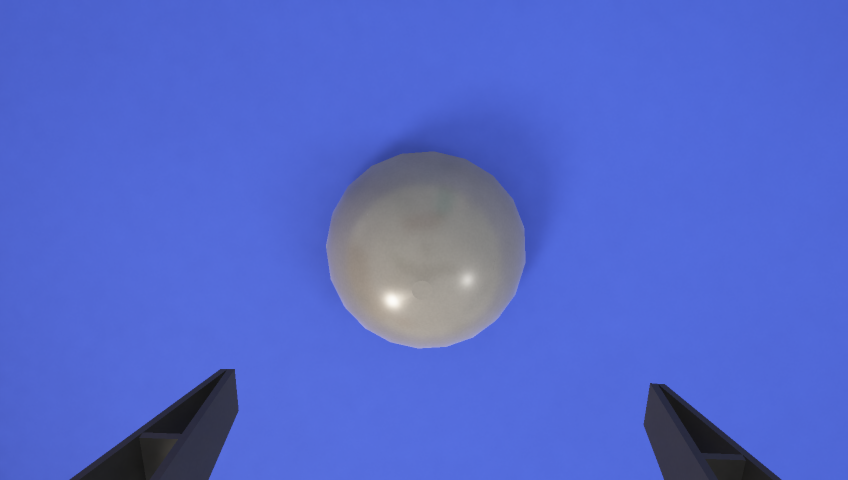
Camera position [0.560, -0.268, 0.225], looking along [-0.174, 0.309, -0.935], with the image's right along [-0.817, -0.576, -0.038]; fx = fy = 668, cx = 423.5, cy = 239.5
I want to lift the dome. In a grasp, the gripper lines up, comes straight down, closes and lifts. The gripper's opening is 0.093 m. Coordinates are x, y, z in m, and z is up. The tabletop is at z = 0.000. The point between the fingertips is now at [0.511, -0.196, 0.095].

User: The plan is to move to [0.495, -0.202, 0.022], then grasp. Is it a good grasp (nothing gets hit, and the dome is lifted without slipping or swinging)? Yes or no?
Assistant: No

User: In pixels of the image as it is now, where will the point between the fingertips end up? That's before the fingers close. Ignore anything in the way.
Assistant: [491, 281]

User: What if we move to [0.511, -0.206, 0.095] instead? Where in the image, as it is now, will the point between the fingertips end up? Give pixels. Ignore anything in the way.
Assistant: [464, 368]
